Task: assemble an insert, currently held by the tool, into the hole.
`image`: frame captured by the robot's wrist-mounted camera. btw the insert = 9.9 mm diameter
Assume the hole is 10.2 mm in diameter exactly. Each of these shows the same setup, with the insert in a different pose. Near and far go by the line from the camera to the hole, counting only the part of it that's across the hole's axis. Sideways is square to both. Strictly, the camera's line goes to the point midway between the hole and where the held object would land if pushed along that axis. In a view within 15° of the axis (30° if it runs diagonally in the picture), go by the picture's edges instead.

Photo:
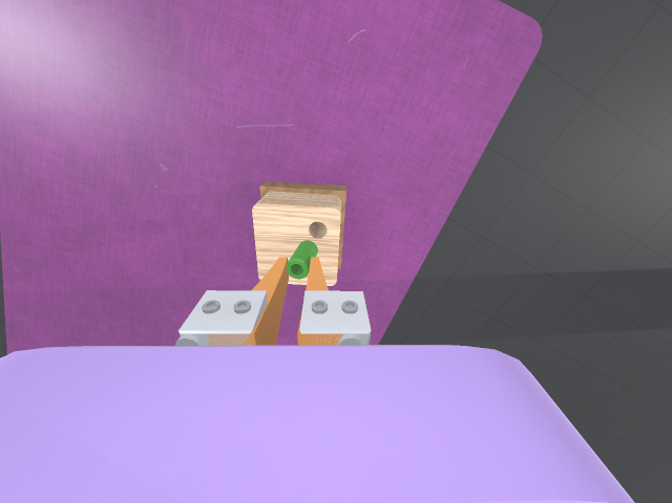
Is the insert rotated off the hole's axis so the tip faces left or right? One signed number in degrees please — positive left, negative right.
-7.0

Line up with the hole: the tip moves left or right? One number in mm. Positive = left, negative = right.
-2.5
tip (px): (308, 249)
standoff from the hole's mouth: 19.1 mm

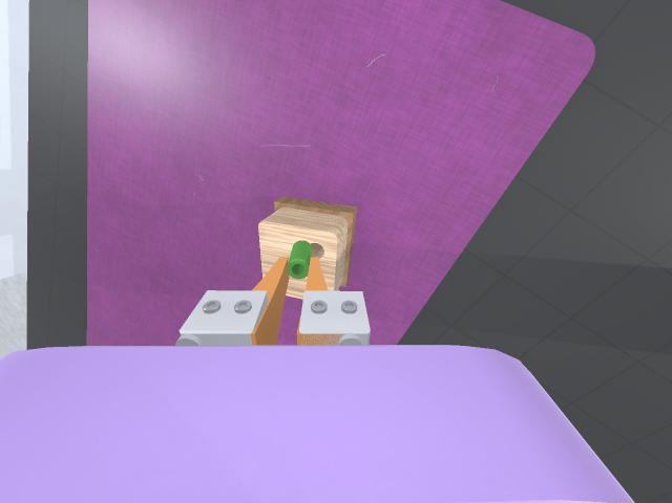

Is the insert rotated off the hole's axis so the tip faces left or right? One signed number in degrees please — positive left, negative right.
+13.2

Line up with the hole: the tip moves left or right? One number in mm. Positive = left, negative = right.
-6.0
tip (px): (302, 249)
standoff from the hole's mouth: 18.6 mm

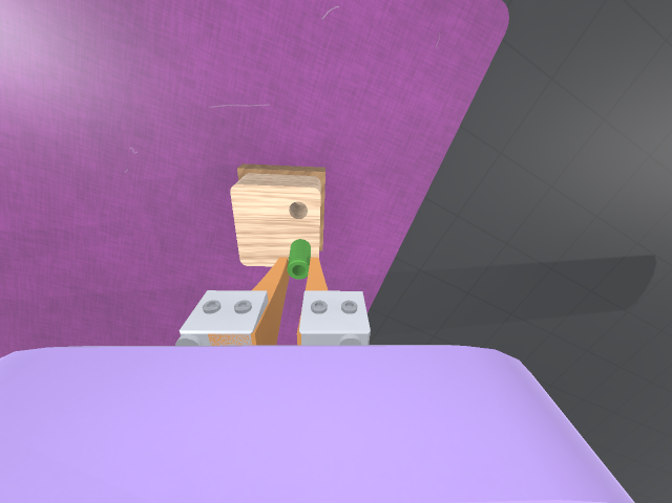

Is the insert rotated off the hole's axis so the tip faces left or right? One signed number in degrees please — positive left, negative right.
+1.7

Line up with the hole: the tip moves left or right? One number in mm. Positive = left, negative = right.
+4.6
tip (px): (300, 248)
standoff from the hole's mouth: 24.9 mm

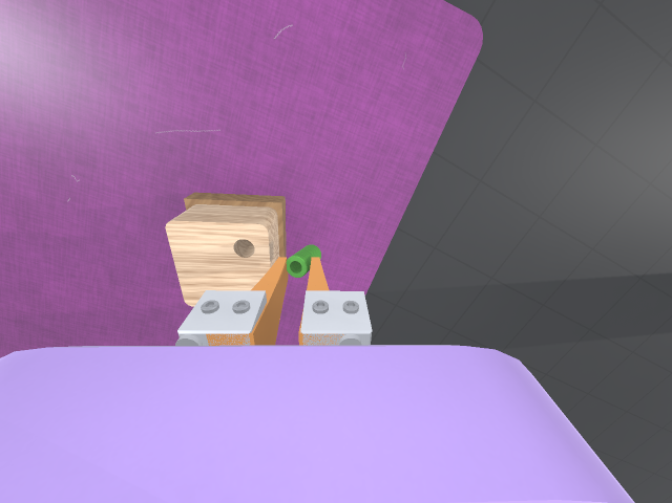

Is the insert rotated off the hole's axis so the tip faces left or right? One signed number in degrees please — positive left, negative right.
-20.0

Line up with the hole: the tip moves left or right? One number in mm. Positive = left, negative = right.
+31.5
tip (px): (312, 254)
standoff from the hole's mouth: 1.8 mm

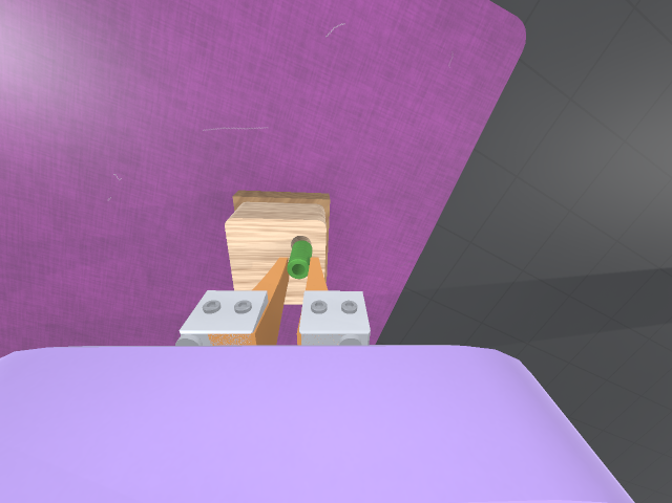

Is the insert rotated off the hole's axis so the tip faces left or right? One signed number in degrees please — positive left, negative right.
-2.3

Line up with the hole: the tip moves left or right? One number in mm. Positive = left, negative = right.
+0.9
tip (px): (302, 249)
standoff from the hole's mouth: 2.1 mm

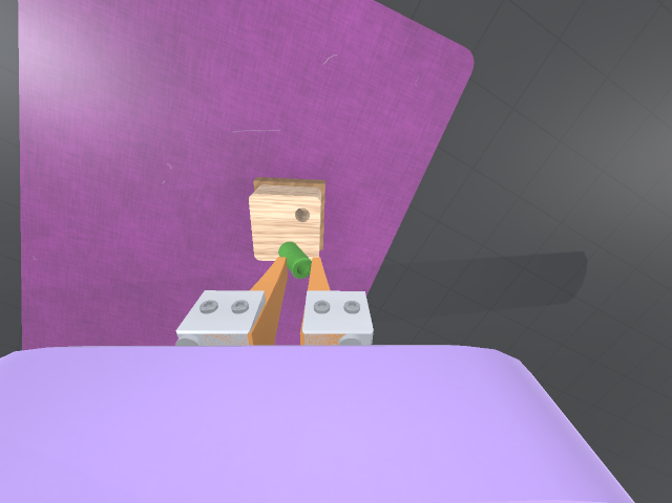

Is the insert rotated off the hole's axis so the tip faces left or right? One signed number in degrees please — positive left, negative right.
+25.2

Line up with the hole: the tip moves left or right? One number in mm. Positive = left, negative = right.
-2.2
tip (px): (288, 250)
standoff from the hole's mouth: 57.7 mm

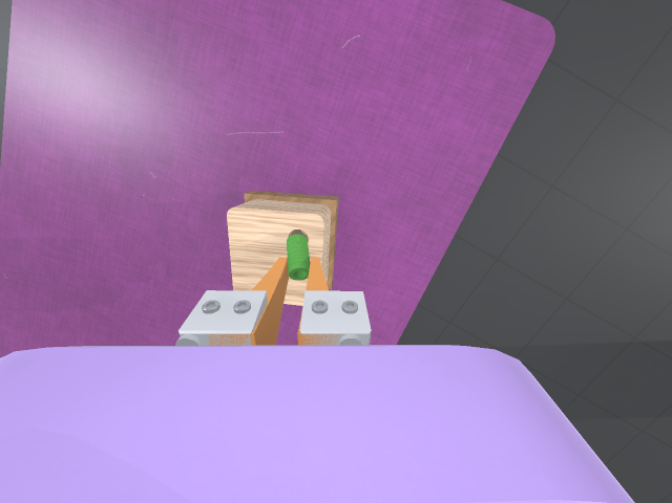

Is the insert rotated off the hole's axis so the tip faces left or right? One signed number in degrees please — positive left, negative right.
+14.6

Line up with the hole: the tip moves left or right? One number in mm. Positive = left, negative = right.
+0.1
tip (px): (297, 241)
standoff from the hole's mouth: 2.9 mm
